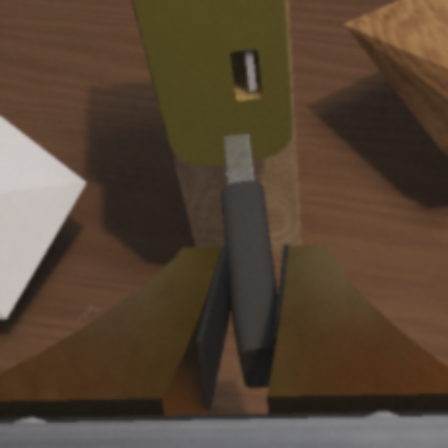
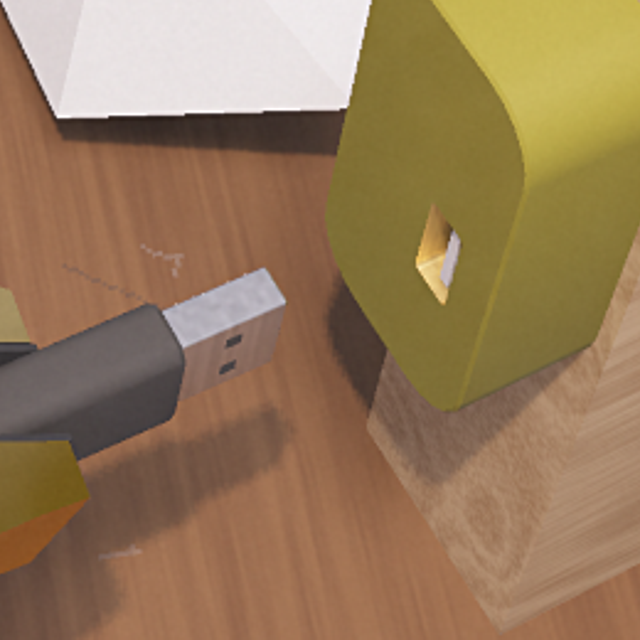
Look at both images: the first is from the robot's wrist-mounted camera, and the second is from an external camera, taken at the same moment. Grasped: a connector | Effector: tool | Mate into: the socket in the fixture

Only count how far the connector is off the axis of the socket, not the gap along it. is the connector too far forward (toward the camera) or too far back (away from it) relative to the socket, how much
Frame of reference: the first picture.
too far back, 4.0 mm

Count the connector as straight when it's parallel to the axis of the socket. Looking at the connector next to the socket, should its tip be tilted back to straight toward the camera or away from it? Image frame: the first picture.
Its tip should be tilted back toward the camera.

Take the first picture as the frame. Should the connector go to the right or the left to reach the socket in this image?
The right

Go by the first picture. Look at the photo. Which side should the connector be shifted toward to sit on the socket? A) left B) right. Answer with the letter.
B
